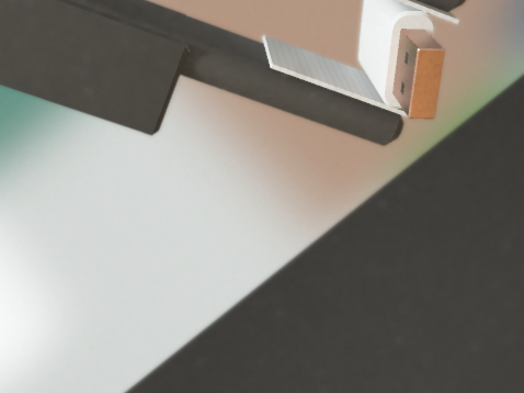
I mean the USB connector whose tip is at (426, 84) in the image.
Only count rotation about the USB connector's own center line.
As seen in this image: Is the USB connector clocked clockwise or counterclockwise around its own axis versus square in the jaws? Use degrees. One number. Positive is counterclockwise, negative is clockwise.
+18.5
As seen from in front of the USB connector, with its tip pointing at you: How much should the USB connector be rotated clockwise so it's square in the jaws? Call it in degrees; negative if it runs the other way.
+18.5
